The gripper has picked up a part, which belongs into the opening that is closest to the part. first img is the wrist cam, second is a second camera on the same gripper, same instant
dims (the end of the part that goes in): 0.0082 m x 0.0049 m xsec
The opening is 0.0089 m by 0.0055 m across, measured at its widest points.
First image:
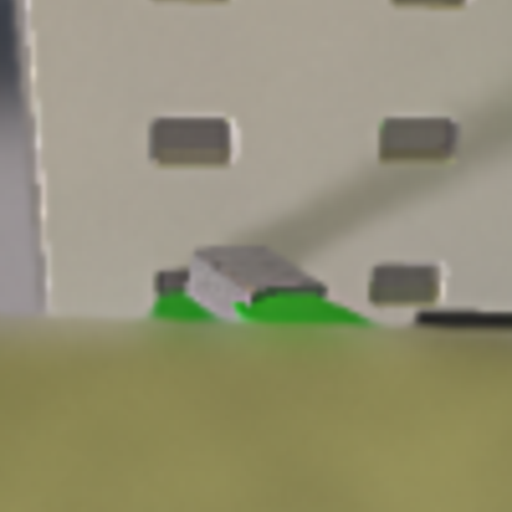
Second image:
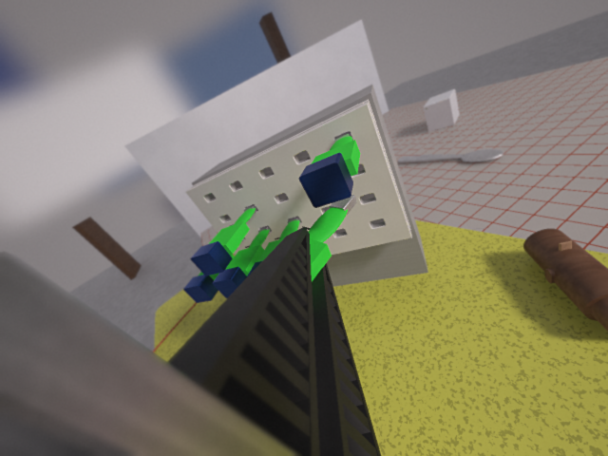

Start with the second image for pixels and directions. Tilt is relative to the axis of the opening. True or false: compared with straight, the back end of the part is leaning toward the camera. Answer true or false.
false
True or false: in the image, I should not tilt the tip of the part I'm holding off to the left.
False
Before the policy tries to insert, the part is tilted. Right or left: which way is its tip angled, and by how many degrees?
Right, 21.7 degrees
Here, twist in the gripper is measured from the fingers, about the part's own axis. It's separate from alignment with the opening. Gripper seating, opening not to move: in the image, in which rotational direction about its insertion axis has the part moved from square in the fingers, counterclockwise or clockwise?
Clockwise
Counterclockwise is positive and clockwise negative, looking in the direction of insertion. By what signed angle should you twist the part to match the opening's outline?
+11.0°
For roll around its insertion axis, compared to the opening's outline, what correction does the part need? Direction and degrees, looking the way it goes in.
Counterclockwise 11.0°
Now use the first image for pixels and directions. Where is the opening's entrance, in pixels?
(193, 142)
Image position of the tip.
(225, 268)
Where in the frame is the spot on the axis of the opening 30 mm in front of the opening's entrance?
(210, 264)
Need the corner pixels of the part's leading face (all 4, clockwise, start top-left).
(193, 247), (264, 244), (256, 289), (186, 294)
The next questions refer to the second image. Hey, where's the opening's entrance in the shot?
(356, 170)
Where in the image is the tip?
(348, 197)
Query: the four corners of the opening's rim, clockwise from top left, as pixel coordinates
(347, 169), (362, 163), (365, 172), (350, 177)
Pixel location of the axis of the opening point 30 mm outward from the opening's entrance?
(351, 195)
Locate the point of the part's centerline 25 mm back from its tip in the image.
(319, 232)
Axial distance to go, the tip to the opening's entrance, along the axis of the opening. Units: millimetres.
31.3 mm
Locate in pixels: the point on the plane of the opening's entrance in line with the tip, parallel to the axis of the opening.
(354, 171)
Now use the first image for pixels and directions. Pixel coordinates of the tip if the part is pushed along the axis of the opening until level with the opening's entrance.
(205, 141)
